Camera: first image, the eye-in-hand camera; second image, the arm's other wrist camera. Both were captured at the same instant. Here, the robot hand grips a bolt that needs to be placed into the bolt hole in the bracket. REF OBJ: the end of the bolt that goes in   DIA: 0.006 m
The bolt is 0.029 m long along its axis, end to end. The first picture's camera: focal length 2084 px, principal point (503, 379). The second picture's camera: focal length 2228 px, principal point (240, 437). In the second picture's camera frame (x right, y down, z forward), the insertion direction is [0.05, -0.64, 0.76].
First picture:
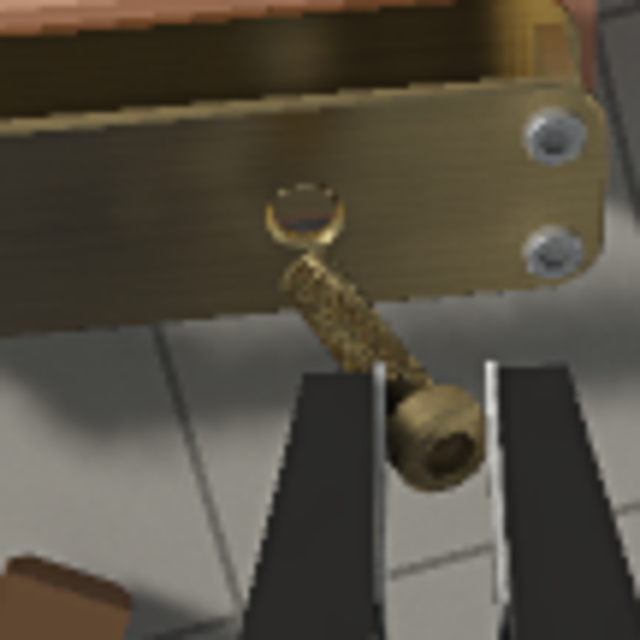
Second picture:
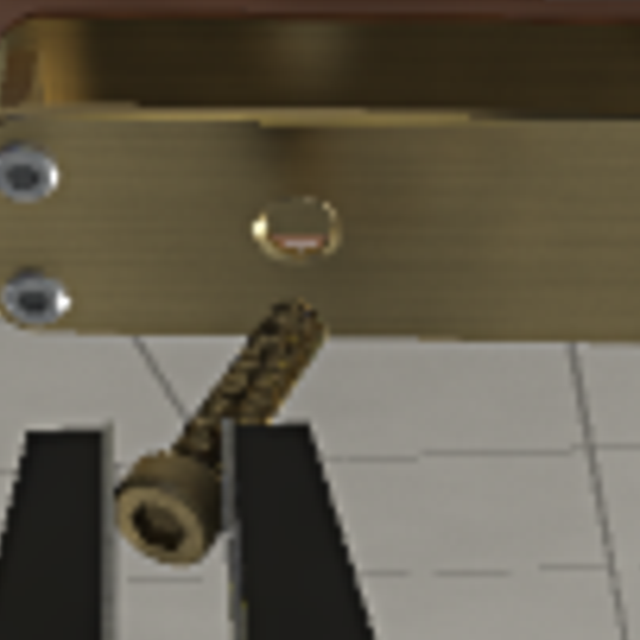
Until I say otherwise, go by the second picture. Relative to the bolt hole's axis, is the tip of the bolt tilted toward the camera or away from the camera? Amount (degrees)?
Toward, 1°
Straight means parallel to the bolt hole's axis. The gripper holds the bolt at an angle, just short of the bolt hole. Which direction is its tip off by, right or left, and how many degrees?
Right, 21 degrees
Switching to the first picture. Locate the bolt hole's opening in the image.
(305, 216)
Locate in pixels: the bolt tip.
(309, 276)
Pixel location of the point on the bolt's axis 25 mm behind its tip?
(428, 426)
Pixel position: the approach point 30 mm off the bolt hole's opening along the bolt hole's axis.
(325, 409)
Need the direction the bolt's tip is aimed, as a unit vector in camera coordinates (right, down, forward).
[-0.48, -0.56, 0.67]
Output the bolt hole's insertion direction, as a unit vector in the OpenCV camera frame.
[-0.13, -0.64, 0.76]
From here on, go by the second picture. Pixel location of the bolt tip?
(297, 326)
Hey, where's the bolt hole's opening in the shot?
(298, 230)
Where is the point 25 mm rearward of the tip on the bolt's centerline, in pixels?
(180, 495)
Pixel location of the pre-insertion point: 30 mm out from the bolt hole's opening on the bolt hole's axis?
(289, 436)
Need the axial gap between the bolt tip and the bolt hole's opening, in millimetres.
12 mm
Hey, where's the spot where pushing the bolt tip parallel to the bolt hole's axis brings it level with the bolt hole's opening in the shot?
(300, 246)
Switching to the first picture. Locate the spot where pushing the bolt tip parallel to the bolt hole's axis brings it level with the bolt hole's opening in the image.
(301, 202)
